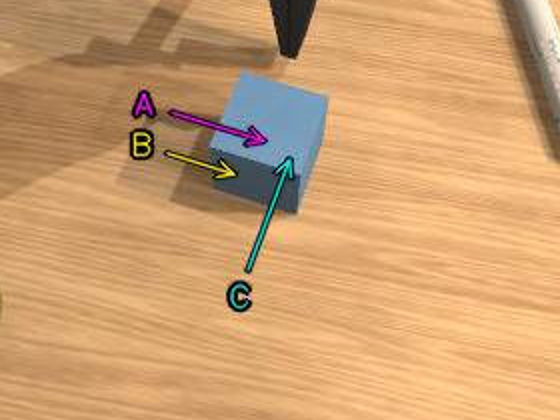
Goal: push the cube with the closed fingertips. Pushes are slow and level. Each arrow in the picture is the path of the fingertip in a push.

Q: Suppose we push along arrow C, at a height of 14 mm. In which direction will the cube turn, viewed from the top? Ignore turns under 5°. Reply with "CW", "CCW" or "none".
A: CCW
